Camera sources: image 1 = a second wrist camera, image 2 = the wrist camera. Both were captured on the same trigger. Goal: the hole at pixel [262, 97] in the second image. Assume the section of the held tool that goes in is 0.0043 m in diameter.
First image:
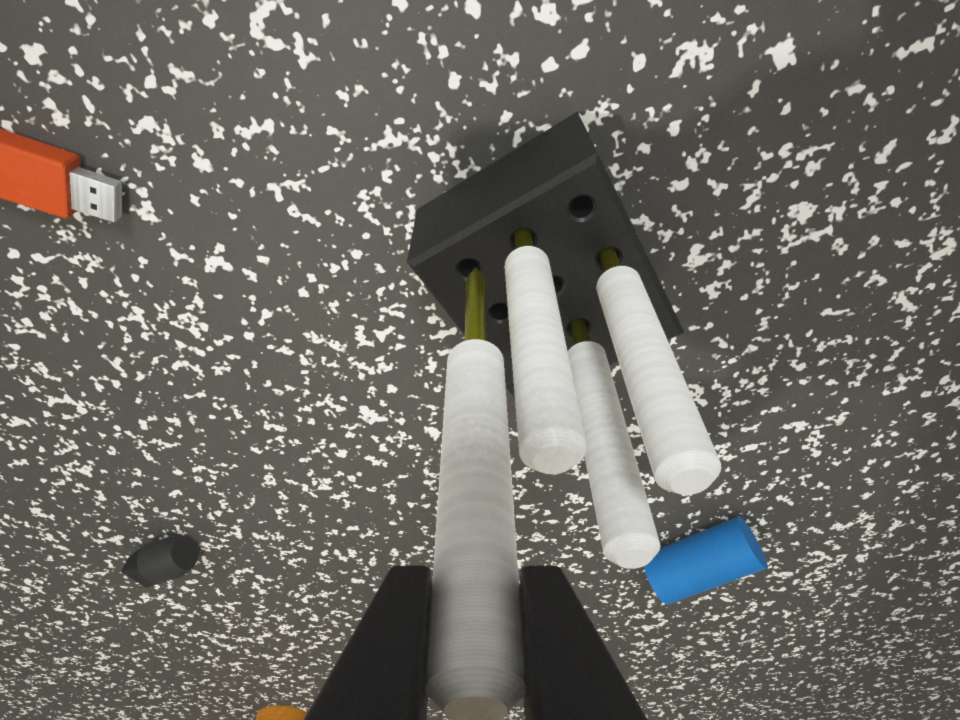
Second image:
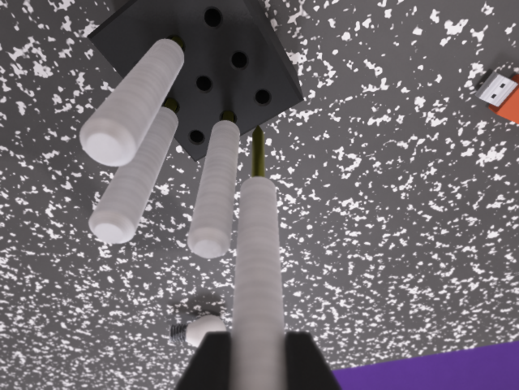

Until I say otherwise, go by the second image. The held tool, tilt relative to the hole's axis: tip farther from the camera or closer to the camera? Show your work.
Tip at [258, 125]
50 mm back along its center line: [258, 220]
If it were straight, that would be at [258, 213]
The difference has a component of 7.7 px farther from the camera
At about 2.86 px/mm, that's 7.7 / 2.86 = 2.7 mm
Its tail end leans asin(2.7 / 50) = 3° that way, so its tip points closer to the camera
Answer: Closer

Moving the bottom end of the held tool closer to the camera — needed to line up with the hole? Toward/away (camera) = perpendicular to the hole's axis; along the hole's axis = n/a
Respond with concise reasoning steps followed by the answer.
The second image: tip at [258, 125], hole at [262, 97]
The first image: tip at [475, 268], hole at [469, 269]
Let g be the gap along the axis, d the offset away from the second image's camera, and s the offset to the right in the second image
s ≈ -1.8 mm
In the second image it looks 10.0 mm out along the axis: 0.37 g + 0.93 d + 0.02 s = 10.0
In the first image it looks -0.4 mm out along the axis: 0.51 g - 0.86 d + 0.03 s = -0.4
Solving: g = 10.5 mm, d = 6.6 mm
Answer: Yes

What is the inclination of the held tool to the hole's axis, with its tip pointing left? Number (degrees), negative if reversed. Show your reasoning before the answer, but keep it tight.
Tip at [258, 125]
50 mm back along its center line: [258, 220]
If it were straight, that would be at [258, 213]
The difference has a component of 0.2 px left
At about 3.8 px/mm, that's 0.2 / 3.8 = 0.1 mm
Its tail end leans asin(0.1 / 50) = 0° that way
Answer: 0

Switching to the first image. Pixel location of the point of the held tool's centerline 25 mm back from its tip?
[475, 325]

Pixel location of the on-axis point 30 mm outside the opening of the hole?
[467, 339]

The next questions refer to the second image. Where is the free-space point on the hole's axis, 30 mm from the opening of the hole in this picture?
[263, 134]

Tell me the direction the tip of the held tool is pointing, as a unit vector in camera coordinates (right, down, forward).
[0.00, -0.67, 0.74]

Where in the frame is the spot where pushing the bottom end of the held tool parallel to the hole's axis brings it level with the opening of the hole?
[258, 113]

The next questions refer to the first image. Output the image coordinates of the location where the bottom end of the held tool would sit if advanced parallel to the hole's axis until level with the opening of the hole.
[475, 247]

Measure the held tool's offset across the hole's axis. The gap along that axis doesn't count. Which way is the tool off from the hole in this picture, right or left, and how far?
Right, 1.6 mm

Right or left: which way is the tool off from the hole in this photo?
It's off to the right.
